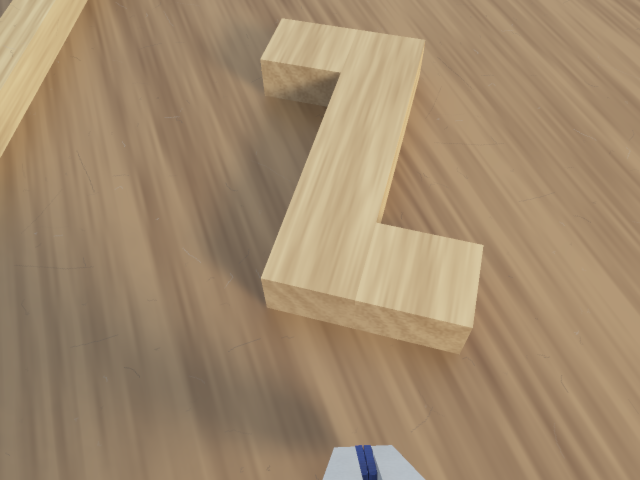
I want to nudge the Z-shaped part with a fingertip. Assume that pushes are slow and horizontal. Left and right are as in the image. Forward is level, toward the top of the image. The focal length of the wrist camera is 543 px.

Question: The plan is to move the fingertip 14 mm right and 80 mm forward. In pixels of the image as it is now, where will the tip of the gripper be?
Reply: [393, 219]

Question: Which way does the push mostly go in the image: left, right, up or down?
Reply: up

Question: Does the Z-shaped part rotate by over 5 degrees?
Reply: Yes.
